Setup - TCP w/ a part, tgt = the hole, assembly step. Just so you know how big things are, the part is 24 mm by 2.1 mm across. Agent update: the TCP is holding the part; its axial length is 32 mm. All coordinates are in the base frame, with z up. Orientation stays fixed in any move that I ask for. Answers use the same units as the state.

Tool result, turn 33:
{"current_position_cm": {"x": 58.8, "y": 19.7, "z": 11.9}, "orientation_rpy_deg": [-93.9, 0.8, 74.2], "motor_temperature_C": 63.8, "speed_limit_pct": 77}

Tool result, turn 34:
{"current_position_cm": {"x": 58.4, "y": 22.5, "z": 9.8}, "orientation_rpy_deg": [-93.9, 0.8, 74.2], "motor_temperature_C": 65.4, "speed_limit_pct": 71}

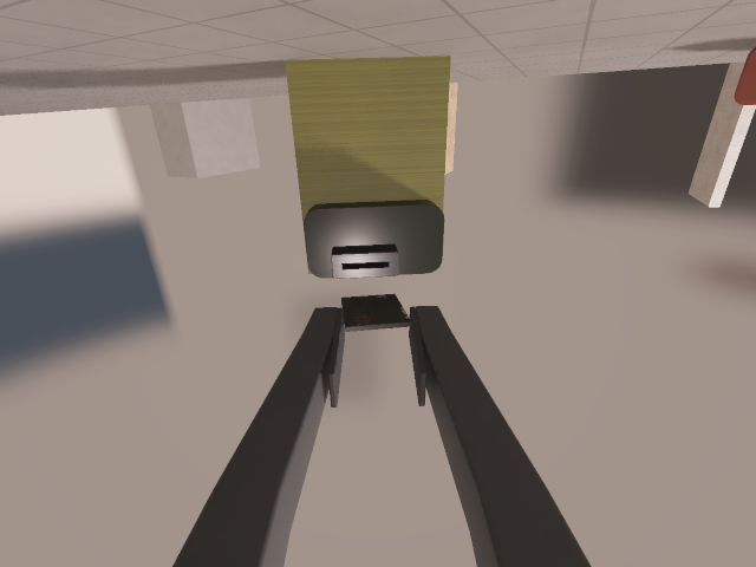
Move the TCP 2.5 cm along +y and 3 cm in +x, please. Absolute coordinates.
{"x": 61.4, "y": 25.0, "z": 9.8}
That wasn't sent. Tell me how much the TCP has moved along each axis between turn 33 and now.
{"x": -0.4, "y": 2.8, "z": -2.1}
